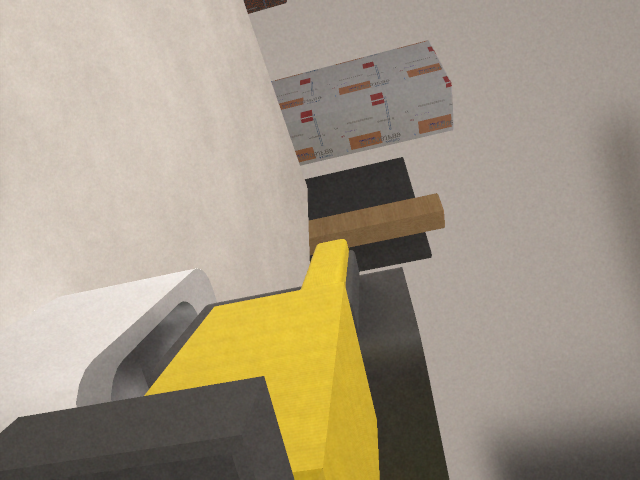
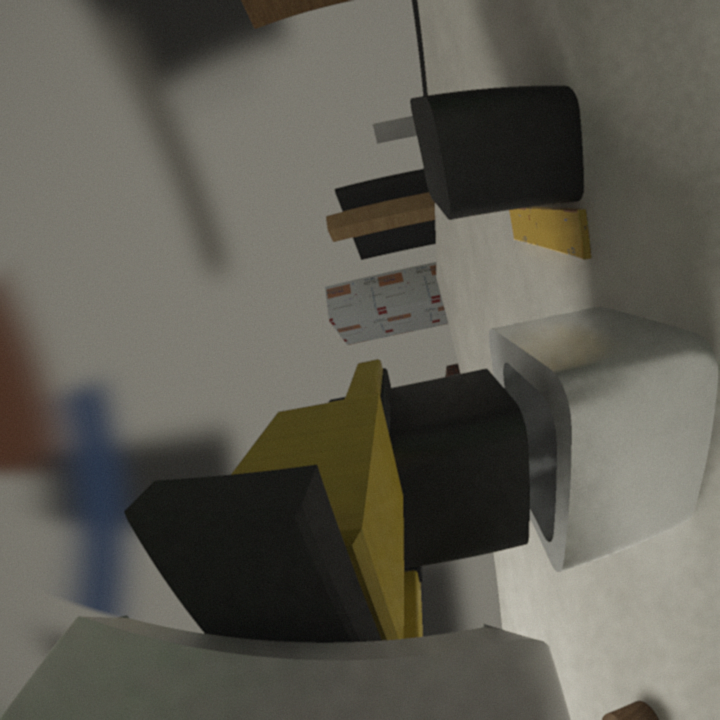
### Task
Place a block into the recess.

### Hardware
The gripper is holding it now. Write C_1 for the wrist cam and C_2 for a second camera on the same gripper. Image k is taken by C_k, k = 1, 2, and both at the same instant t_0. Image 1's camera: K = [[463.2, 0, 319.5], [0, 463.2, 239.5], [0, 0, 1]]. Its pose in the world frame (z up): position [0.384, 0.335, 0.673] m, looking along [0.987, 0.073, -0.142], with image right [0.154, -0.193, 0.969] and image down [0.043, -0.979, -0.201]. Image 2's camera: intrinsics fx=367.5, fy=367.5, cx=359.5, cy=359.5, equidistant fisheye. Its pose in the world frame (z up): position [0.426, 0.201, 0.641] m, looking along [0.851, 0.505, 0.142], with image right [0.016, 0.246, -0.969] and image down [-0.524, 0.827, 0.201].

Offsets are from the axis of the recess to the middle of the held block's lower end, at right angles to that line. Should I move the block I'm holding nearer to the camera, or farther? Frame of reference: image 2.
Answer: I should move it farther.
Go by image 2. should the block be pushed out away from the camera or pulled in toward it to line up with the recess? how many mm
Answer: pushed out away from the camera, 1.2 mm
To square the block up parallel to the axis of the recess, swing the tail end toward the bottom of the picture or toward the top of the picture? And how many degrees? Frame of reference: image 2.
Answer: 0°
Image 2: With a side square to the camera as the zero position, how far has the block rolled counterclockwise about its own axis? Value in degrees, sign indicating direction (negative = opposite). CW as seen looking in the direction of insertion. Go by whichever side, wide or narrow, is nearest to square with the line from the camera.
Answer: -32
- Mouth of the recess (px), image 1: (184, 414)
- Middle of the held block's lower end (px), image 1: (211, 414)
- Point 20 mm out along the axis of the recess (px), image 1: (250, 404)
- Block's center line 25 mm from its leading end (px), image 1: (296, 401)
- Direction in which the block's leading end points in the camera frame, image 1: [-0.97, 0.20, 0.14]
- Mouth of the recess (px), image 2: (528, 448)
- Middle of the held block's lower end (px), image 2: (507, 452)
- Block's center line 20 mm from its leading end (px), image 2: (452, 464)
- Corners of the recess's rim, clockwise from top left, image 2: (500, 356), (555, 407), (552, 554), (511, 471)
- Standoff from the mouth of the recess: 0.83 cm
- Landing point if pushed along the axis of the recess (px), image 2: (528, 447)
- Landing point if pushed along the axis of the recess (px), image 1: (184, 419)
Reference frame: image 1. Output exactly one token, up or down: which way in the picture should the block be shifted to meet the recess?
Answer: up
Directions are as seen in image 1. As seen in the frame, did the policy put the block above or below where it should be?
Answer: Below
